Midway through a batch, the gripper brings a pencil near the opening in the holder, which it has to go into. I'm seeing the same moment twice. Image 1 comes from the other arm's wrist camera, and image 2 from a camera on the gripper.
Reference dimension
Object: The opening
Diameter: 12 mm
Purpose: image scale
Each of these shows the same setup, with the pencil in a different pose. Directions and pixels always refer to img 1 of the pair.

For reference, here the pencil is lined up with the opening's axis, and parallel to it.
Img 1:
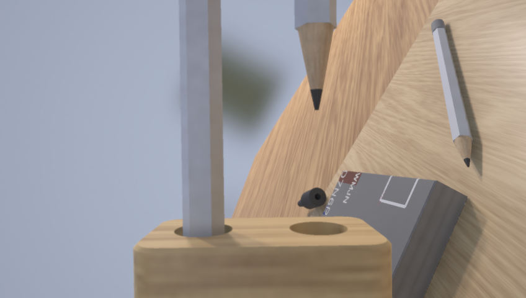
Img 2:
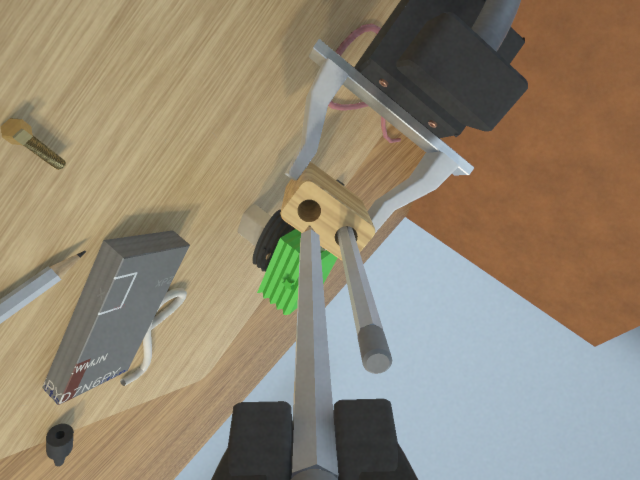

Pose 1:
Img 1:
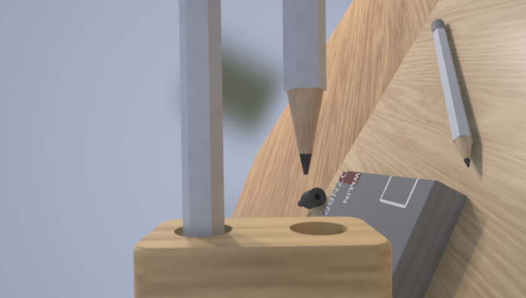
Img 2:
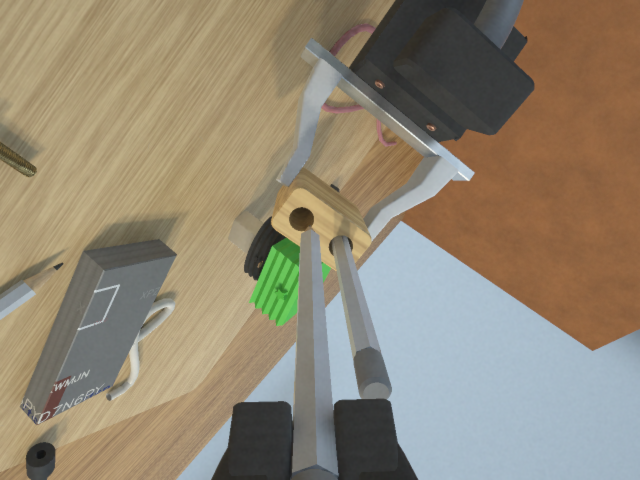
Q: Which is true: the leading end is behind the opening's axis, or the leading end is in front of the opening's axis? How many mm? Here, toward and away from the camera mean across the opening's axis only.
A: in front, 2.7 mm
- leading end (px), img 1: (305, 174)
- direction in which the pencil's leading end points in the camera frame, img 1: [0.01, 1.00, 0.00]
